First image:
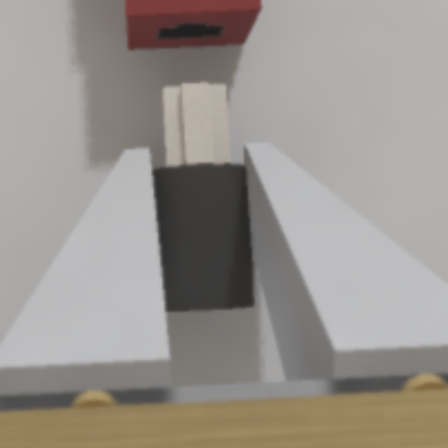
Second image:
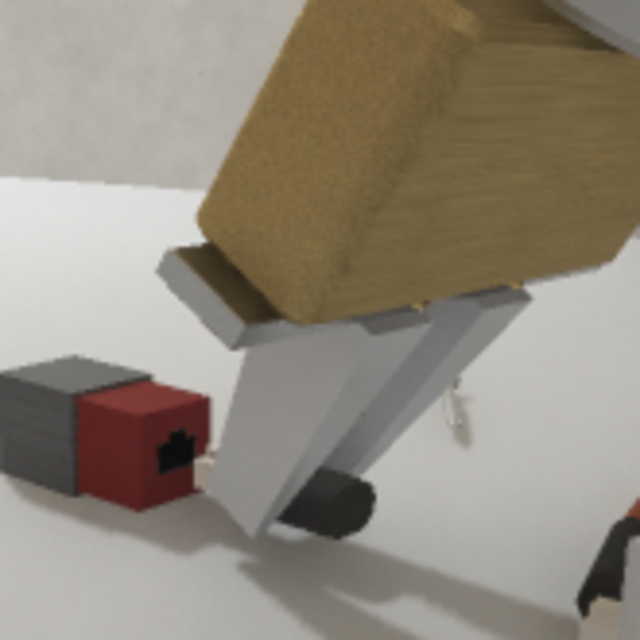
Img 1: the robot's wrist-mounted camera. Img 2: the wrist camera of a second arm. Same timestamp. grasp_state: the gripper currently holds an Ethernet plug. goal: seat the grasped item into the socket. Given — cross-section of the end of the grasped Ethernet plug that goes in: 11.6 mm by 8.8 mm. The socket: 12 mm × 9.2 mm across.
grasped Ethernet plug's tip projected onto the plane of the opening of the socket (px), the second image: [177, 456]
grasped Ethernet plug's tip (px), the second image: [211, 467]
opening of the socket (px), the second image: [177, 454]
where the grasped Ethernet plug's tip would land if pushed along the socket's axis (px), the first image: [189, 33]
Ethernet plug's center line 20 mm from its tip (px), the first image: [199, 194]
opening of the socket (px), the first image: [190, 32]
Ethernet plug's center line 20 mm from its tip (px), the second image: [277, 487]

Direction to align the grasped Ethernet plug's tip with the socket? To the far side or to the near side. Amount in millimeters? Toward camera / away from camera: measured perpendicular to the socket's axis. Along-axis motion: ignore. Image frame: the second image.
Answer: 0 mm
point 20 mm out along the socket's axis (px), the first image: [196, 135]

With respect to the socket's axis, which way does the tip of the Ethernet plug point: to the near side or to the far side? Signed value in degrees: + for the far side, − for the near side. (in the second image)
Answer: 0
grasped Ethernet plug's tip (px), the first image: [193, 88]
